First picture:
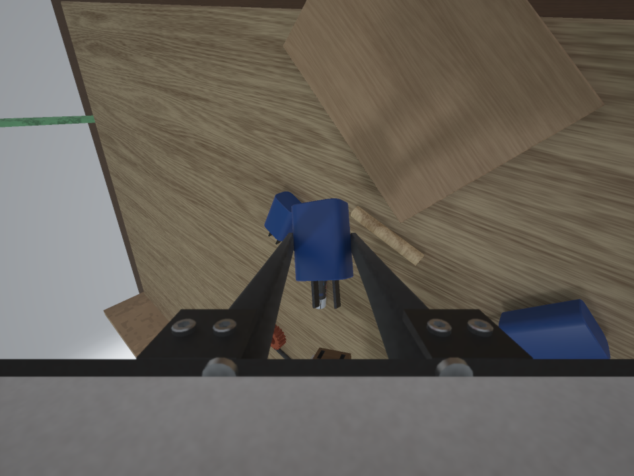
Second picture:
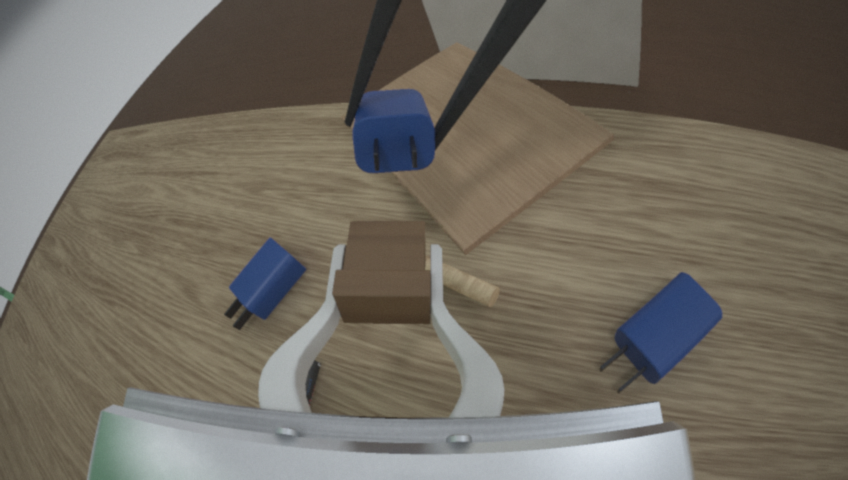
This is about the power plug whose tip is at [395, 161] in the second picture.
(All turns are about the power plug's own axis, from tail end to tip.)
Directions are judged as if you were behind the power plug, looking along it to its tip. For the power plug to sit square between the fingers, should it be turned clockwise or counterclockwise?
Counterclockwise
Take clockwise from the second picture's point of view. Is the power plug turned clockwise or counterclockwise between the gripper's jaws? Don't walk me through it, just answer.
Counterclockwise
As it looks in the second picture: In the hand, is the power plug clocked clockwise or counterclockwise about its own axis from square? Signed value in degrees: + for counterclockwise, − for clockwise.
25
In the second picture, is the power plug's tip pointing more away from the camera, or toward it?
Toward
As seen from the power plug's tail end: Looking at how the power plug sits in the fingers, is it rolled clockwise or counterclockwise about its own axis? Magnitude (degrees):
25 deg clockwise
